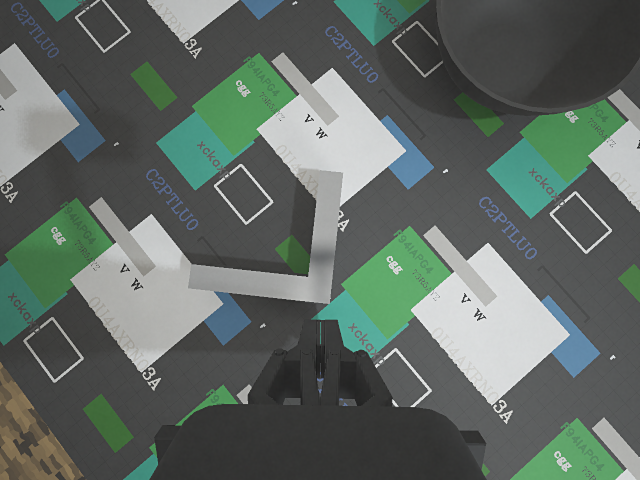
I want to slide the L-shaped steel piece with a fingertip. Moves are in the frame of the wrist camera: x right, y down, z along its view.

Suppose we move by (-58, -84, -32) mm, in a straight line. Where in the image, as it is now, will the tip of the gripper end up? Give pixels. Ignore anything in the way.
(222, 211)

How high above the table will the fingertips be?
57 mm

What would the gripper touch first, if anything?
Nothing

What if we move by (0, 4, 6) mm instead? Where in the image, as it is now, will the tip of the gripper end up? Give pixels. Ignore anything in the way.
(320, 337)

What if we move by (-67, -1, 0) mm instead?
(227, 333)
